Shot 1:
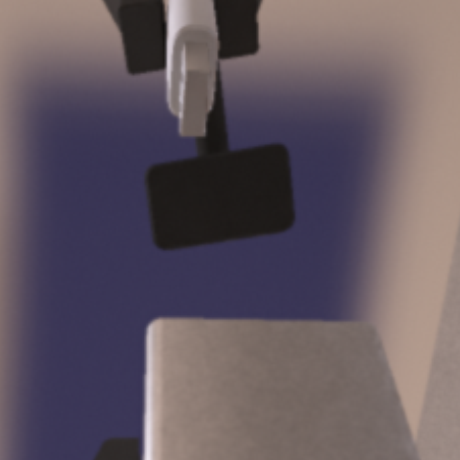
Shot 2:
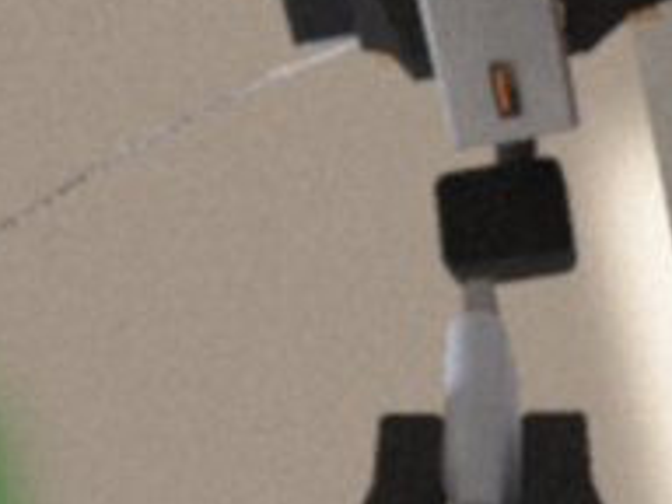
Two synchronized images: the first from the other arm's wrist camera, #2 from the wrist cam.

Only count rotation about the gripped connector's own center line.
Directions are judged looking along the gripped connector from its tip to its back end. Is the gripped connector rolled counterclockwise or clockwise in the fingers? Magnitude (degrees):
clockwise, 11°

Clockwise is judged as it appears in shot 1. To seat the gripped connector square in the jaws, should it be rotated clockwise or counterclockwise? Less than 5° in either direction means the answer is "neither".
counterclockwise

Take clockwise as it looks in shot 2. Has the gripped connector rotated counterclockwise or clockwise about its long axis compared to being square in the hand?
counterclockwise
